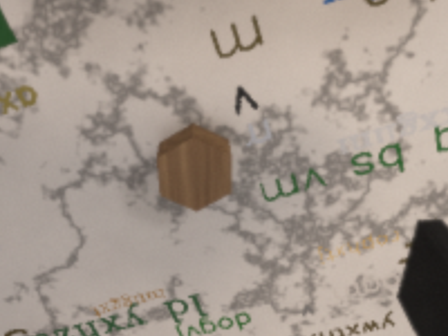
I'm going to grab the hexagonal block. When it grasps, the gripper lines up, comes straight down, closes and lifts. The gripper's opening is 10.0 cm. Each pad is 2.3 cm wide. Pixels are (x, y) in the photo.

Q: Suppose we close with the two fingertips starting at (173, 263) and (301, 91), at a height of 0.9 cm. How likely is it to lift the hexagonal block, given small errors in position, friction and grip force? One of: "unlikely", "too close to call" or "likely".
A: too close to call
